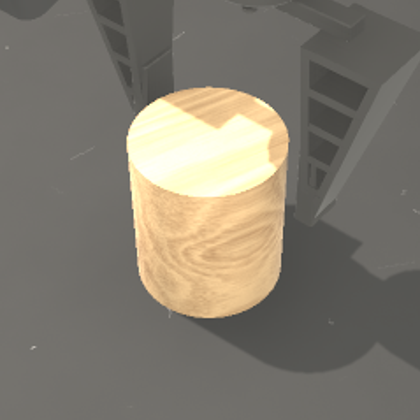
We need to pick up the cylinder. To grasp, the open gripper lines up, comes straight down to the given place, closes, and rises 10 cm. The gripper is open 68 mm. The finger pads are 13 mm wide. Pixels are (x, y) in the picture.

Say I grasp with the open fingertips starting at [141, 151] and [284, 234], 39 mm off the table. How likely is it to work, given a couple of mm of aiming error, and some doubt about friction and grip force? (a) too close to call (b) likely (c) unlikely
b
